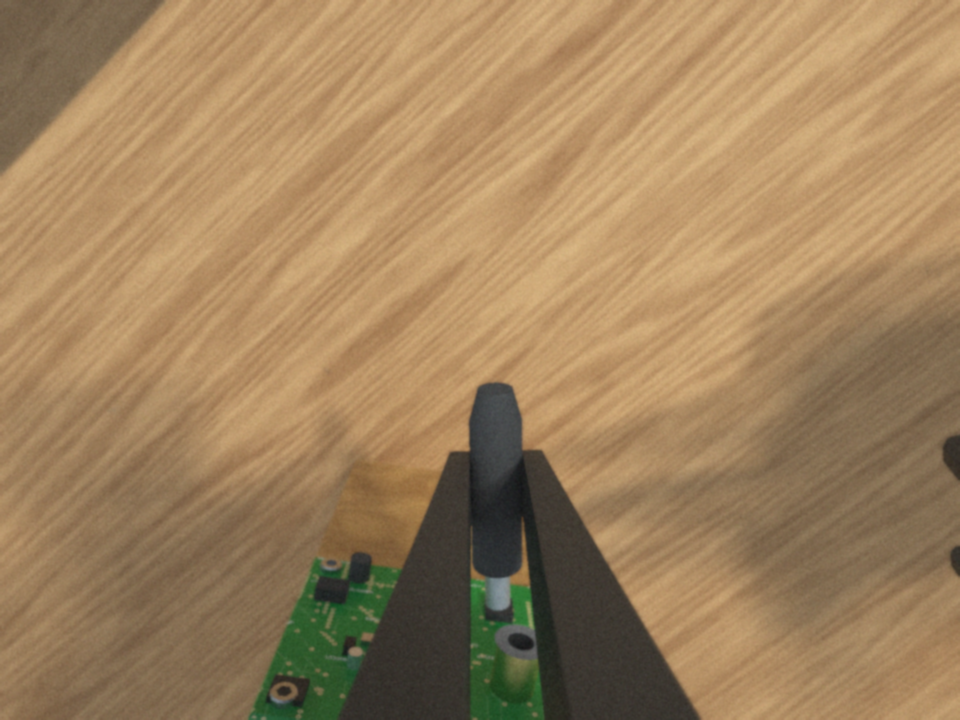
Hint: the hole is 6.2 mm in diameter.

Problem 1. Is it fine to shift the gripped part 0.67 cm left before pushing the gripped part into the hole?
Not yet. That move goes the wrong way. Tilt the gripped part's tail end 10° right and 6° to the far side, pivoting on its tip. Move the gripped part 0.67 cm right. Then slide it straight in.
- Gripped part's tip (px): (497, 605)
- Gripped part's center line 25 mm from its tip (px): (496, 506)
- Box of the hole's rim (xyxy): [507, 632, 534, 650]
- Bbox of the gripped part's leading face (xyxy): [489, 599, 506, 610]
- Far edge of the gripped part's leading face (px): (498, 599)
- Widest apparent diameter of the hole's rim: 28 px
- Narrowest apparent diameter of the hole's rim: 17 px
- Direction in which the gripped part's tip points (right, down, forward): [0.02, 0.95, 0.32]
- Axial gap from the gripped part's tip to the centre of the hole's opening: 0.73 cm
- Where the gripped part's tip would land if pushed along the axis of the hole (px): (492, 633)
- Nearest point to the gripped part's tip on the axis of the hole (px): (527, 613)
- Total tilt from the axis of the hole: 11°
